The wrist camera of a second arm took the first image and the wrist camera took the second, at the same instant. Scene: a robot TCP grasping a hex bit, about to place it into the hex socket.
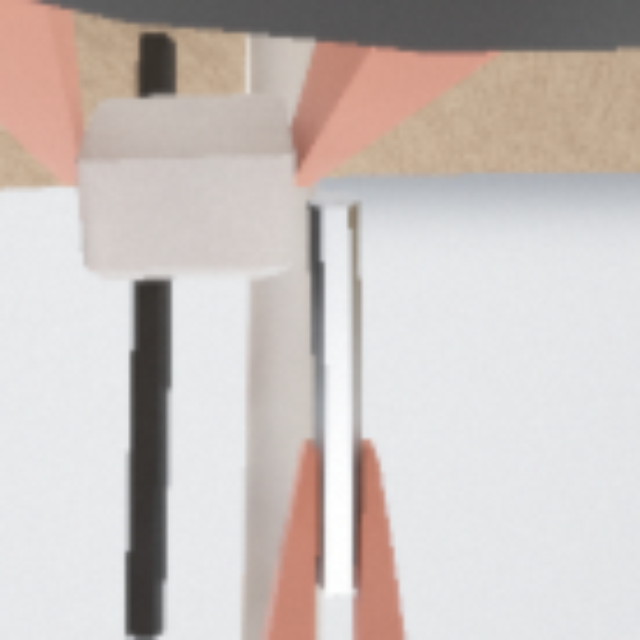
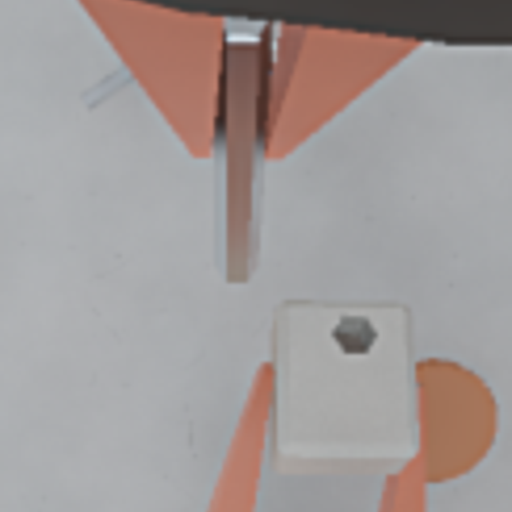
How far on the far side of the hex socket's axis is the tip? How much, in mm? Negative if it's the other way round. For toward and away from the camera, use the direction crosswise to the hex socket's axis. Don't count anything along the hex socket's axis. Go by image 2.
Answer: 6
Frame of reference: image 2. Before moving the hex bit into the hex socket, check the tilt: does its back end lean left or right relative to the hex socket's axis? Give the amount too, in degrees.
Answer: Left, 2°
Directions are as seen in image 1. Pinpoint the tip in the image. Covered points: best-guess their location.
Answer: [333, 197]
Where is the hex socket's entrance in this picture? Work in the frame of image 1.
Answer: [184, 219]
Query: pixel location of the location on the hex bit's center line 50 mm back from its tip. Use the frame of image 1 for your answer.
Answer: [337, 478]
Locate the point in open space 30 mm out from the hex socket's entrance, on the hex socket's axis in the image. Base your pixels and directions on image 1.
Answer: [191, 407]
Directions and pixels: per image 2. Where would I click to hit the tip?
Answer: [236, 267]
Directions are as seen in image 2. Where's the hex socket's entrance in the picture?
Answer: [355, 334]
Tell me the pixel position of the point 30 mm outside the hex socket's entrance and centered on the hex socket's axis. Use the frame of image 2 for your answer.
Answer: [385, 265]
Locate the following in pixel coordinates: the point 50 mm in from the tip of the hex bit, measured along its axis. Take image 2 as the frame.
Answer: [240, 120]
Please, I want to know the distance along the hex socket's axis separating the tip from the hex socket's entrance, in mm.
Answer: 1 mm
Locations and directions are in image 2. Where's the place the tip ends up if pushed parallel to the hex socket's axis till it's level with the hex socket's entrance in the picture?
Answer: [236, 270]
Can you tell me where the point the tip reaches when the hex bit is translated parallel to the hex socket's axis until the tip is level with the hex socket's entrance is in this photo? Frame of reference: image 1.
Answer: [333, 188]
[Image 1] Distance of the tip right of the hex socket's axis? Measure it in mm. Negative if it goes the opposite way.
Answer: 22
